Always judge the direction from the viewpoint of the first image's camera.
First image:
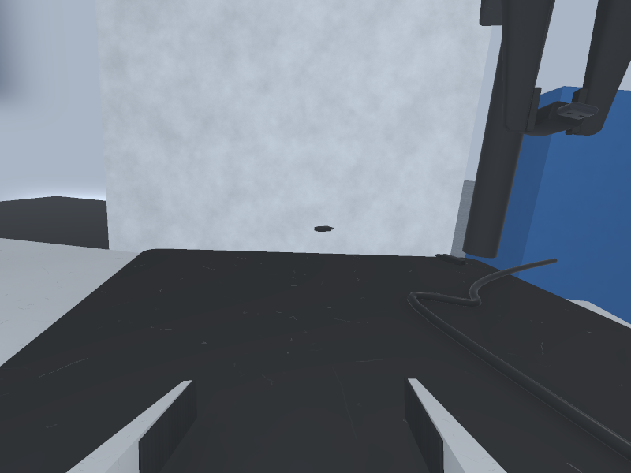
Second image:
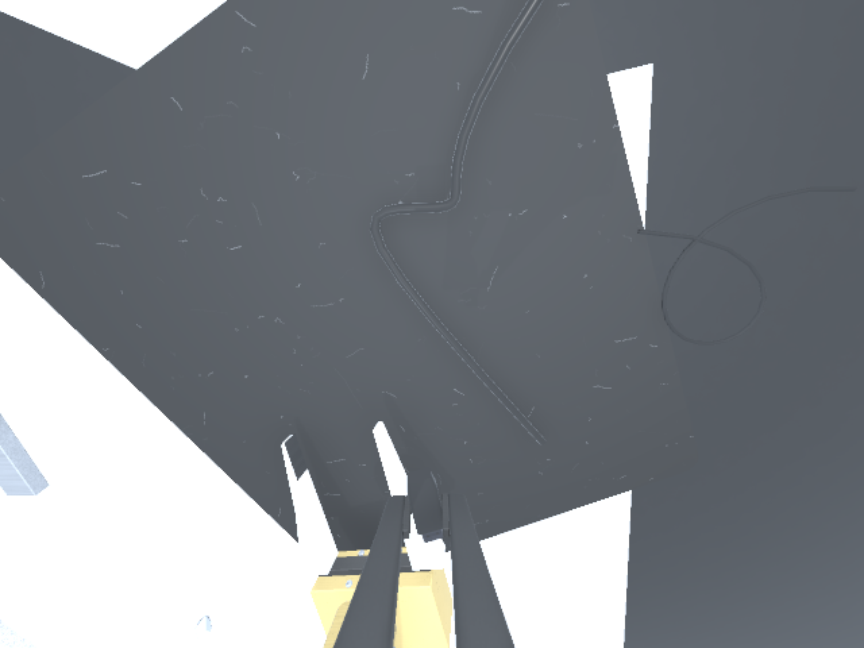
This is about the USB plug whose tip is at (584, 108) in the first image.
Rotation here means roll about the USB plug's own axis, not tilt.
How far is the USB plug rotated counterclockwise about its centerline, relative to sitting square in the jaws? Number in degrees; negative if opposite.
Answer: -10

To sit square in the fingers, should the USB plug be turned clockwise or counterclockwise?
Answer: counterclockwise
